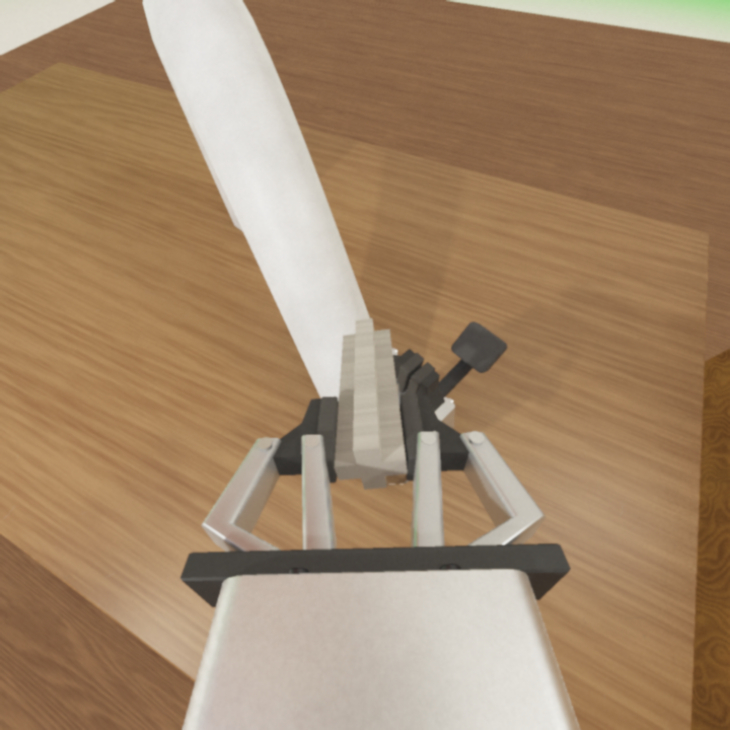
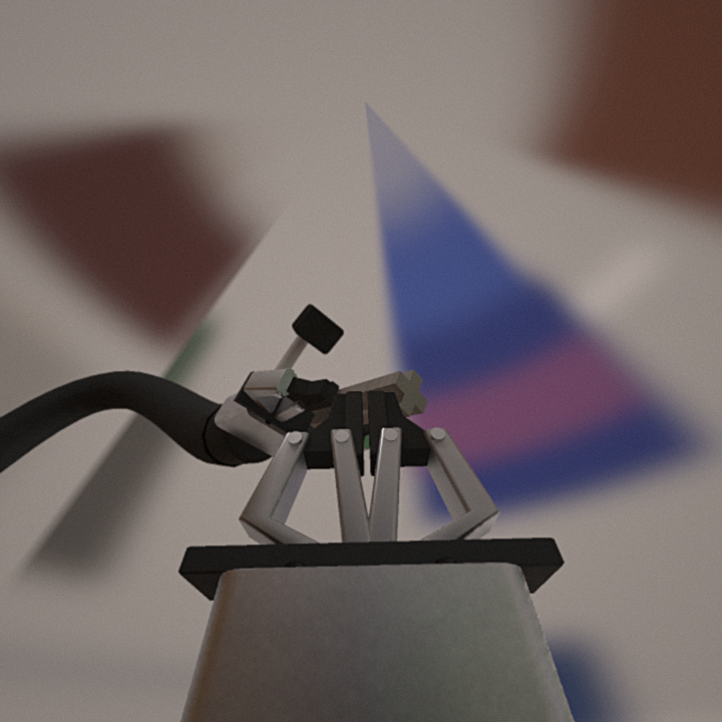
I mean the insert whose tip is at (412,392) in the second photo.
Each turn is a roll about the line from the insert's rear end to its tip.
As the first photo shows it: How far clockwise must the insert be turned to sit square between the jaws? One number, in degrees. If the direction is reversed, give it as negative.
7

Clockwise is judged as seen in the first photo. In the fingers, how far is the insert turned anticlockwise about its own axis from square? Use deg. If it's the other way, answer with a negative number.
7

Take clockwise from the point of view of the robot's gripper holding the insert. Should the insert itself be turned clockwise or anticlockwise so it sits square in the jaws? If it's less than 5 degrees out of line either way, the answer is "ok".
clockwise

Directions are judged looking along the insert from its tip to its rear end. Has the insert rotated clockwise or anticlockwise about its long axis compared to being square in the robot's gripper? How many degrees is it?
7 degrees clockwise
